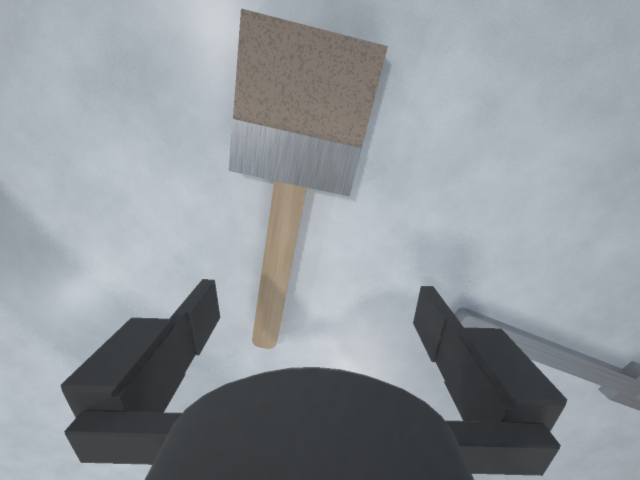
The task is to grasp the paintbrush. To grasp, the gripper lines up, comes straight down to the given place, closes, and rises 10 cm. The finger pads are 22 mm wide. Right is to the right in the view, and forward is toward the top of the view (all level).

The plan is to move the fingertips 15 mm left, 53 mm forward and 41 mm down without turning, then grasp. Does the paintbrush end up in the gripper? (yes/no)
yes

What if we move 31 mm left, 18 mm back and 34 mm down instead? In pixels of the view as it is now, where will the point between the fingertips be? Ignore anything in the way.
(269, 293)

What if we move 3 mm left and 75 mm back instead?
(312, 407)
